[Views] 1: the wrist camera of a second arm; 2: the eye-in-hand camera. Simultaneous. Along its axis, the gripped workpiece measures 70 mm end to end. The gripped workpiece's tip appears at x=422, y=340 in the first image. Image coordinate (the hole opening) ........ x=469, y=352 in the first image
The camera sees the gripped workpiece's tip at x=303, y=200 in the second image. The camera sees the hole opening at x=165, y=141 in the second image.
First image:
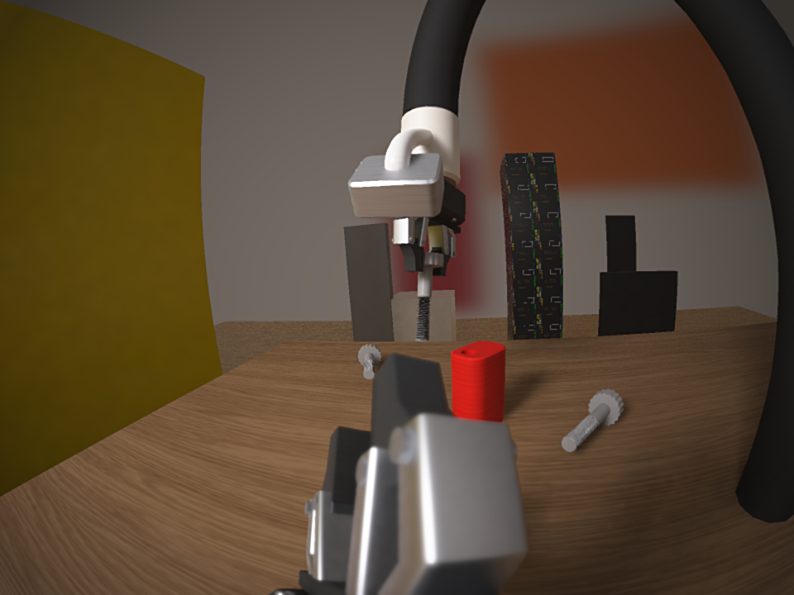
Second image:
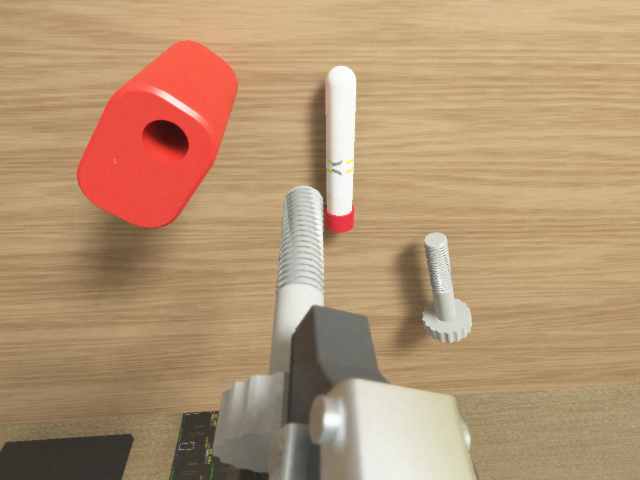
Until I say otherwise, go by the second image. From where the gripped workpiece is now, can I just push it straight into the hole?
No. Tilt the gripped workpiece's back end 11° towards the camera, pivoting on its tip. Move the gripped workpiece 41.7 mm left and 5.8 mm towards the camera. Then guide it straight in.
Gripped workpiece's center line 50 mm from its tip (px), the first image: x=425, y=278
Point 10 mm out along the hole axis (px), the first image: x=468, y=339
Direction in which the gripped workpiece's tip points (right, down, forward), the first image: [-0.04, 1.00, -0.01]
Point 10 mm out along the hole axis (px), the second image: x=156, y=156
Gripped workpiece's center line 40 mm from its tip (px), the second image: x=299, y=313
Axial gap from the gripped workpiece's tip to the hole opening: 4.6 mm
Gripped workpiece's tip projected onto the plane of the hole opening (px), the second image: x=303, y=192
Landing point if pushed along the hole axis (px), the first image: x=422, y=345
